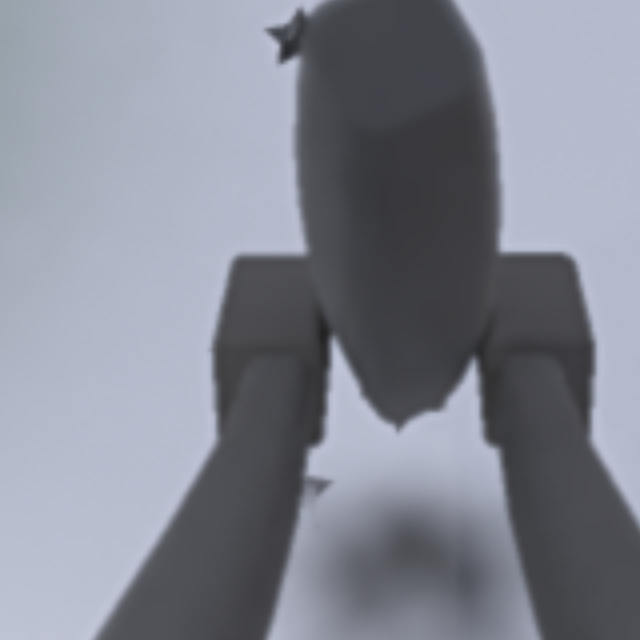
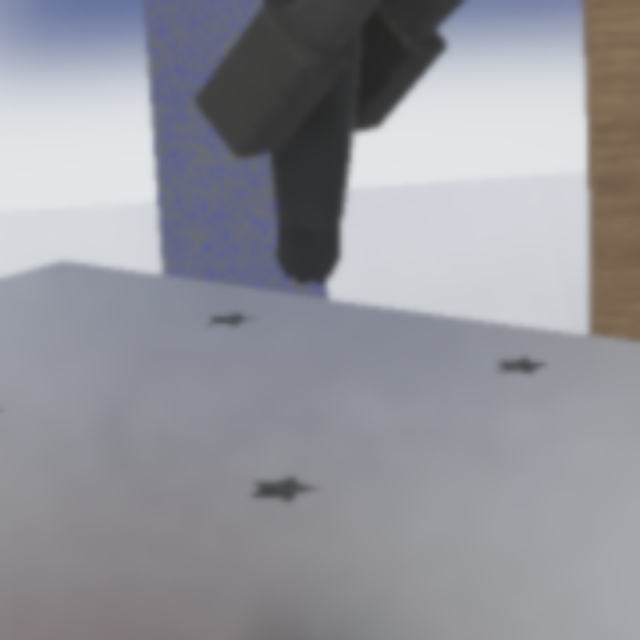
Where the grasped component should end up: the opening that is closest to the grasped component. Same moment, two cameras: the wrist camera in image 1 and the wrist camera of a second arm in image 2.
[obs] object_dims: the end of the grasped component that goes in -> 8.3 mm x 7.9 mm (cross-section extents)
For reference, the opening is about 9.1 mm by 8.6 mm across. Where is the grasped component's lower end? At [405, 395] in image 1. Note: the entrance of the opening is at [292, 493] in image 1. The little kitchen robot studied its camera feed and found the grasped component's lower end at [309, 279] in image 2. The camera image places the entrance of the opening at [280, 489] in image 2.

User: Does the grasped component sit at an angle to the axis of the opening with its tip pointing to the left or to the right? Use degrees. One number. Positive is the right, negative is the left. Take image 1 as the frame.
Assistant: 0
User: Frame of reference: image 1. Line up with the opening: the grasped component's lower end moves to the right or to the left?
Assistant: left
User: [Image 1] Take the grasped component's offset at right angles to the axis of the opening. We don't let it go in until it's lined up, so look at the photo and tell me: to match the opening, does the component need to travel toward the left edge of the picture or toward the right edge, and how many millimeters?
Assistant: Toward the left edge, 13 mm
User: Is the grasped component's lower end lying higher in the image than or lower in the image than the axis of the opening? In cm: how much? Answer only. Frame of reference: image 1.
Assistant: higher, 0.4 cm
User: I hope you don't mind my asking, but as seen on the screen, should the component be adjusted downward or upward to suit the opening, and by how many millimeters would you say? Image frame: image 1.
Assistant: Downward, 4 mm
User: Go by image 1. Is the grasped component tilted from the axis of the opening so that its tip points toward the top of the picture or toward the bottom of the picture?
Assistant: up
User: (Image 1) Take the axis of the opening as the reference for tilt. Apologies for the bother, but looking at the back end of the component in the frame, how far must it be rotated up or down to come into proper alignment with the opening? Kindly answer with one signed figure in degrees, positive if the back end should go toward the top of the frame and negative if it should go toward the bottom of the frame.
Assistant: +5°
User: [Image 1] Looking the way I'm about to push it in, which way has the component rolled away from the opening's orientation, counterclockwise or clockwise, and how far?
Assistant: Counterclockwise, 26°.
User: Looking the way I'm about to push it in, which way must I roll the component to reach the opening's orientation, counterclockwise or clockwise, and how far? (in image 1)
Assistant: Clockwise, 26°.
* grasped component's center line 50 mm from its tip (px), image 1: [399, 236]
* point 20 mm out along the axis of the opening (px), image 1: [276, 447]
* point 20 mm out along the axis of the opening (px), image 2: [272, 333]
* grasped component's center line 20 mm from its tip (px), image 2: [311, 123]
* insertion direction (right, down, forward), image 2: [0.07, 0.99, 0.16]
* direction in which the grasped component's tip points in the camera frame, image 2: [0.00, 0.98, 0.21]
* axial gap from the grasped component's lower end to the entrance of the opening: 2.3 cm
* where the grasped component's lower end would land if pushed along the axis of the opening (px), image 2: [317, 452]
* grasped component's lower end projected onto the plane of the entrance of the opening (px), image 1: [407, 456]
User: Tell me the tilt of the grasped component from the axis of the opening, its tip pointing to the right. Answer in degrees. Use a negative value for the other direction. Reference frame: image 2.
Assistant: -4
